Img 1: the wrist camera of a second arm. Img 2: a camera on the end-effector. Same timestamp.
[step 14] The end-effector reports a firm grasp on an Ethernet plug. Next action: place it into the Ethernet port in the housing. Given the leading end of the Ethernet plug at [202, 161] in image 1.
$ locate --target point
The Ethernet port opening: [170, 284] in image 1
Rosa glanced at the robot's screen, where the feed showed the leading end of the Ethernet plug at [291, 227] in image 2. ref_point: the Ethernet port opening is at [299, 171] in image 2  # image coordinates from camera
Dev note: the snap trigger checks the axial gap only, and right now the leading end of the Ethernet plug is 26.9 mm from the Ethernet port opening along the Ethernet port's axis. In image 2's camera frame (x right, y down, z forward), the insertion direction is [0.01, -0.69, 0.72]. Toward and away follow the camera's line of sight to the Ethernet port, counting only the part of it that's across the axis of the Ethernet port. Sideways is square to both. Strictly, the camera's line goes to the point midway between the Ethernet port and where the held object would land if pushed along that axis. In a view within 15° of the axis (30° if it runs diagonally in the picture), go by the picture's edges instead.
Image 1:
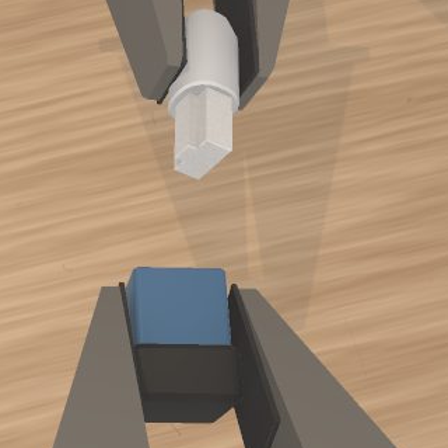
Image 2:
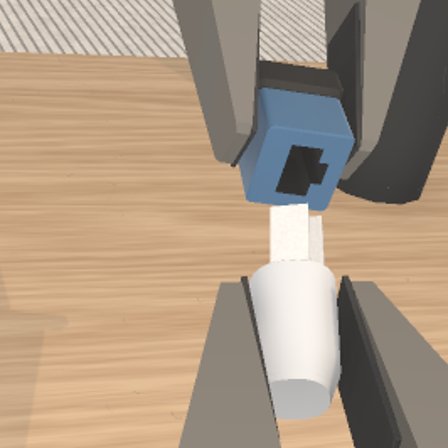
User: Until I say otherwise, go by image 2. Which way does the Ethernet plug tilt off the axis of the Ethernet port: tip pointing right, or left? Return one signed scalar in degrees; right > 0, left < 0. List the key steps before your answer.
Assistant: Tip at [291, 227]
30 mm back along its center line: [293, 352]
If it were straight, that would be at [320, 339]
The difference has a component of 30.3 px left
At about 6.28 px/mm, that's 30.3 / 6.28 = 4.8 mm
Its back end leans asin(4.8 / 30) = 9° that way, so its tip points right
Answer: +9

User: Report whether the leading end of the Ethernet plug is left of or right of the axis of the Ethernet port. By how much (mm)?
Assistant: Left, 4.2 mm

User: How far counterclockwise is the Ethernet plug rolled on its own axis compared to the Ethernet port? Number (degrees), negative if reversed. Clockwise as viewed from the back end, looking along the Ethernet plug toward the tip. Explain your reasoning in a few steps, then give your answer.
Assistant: Across its tip, its midline runs from [267, 229] to [316, 225]
Matched to the Ethernet port, that would run from [268, 222] to [314, 232]
So it's rolled about 23° counterclockwise
Answer: +23

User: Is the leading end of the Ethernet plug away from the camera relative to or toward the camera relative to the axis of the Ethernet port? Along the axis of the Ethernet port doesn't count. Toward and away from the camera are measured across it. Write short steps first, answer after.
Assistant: Image 2: tip at [291, 227], Ethernet port at [299, 171]
Image 1: tip at [202, 161], Ethernet port at [170, 284]
Let g be the gap along the axis, d the offset away from image 2's camera, and s the offset to the right in image 2
s ≈ -4.2 mm
In image 2 it looks 9.5 mm out along the axis: 0.58 g + 0.81 d + 0.01 s = 9.5
In image 1 it looks 26.0 mm out along the axis: 0.93 g - 0.27 d + 0.25 s = 26.0
Solving: g = 26.9 mm, d = -7.5 mm
Answer: Toward

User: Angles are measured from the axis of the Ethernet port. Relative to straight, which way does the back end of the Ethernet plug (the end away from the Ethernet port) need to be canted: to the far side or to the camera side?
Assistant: Camera side

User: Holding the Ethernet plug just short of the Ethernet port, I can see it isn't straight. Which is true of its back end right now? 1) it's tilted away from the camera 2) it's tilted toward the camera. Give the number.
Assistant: 1
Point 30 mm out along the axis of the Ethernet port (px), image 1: [163, 158]
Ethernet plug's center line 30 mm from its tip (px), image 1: [203, 58]
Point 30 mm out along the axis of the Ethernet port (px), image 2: [325, 260]
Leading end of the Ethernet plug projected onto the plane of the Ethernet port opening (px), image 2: [271, 148]
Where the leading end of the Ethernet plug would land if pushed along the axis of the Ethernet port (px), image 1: [211, 277]

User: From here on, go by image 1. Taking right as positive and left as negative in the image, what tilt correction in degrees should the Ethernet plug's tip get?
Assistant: 4°

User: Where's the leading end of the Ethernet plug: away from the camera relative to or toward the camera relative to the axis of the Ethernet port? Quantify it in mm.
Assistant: Toward, 2.4 mm

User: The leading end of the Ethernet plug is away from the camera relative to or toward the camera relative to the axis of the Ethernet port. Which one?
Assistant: Toward
